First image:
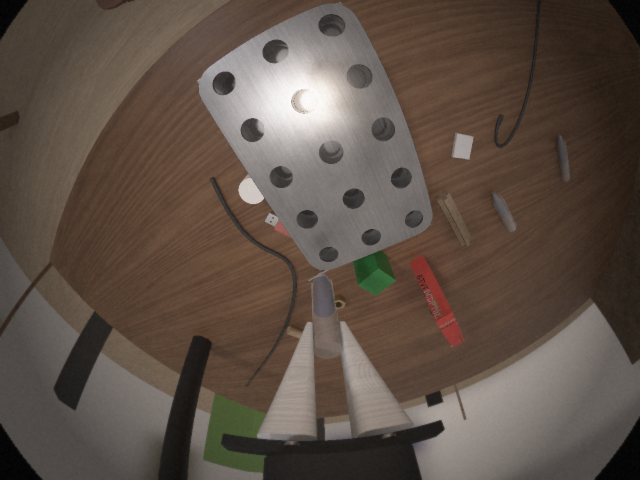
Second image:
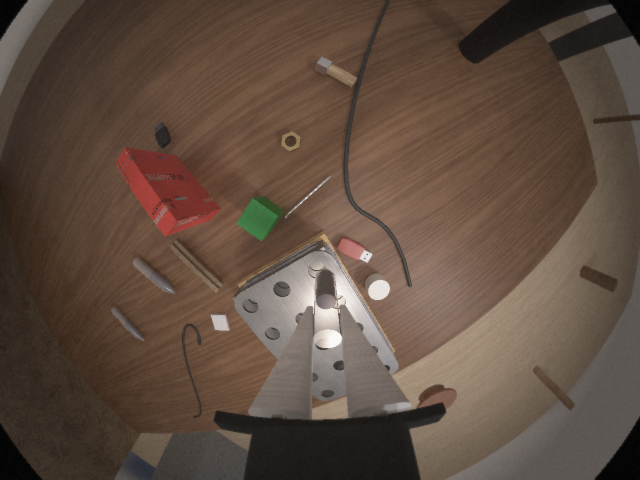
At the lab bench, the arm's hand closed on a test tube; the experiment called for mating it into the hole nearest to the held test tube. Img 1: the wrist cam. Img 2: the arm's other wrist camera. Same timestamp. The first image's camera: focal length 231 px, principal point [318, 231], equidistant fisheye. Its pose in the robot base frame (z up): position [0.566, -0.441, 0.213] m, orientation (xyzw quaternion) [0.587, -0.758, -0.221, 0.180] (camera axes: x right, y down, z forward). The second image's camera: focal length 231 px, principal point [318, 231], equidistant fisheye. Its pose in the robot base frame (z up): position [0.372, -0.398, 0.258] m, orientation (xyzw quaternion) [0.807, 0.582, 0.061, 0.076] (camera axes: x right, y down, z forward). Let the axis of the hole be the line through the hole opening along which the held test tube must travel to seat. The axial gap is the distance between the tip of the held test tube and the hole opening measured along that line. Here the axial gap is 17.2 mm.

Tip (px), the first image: [321, 274]
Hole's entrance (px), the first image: [328, 254]
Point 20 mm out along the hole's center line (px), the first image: [330, 270]
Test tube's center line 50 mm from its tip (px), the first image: [325, 317]
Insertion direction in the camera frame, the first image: [-0.01, -0.55, 0.84]
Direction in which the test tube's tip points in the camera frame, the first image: [-0.04, -0.39, 0.92]
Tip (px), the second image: [324, 269]
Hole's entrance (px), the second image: [316, 270]
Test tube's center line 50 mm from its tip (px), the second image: [326, 308]
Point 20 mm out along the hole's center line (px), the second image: [317, 278]
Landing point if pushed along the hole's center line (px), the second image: [324, 262]
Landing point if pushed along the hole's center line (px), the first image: [320, 260]

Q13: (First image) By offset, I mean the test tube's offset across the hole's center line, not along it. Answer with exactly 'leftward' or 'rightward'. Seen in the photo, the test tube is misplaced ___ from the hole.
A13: leftward

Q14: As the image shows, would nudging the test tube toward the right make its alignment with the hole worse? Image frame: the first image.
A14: No

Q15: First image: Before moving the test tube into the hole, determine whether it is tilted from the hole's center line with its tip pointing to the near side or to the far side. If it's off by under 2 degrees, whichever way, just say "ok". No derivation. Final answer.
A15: Far side

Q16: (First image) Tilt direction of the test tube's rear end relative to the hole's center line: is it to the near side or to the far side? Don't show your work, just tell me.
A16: Near side

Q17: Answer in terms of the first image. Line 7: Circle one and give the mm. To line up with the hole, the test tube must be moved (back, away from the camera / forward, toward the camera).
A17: Forward, toward the camera, 6.4 mm

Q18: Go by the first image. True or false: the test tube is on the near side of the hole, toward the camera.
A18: False

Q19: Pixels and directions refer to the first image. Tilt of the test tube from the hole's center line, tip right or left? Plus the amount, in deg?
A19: Left, 2 degrees

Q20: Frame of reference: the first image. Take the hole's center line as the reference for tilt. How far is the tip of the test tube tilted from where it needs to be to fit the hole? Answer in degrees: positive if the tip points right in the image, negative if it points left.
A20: -2°
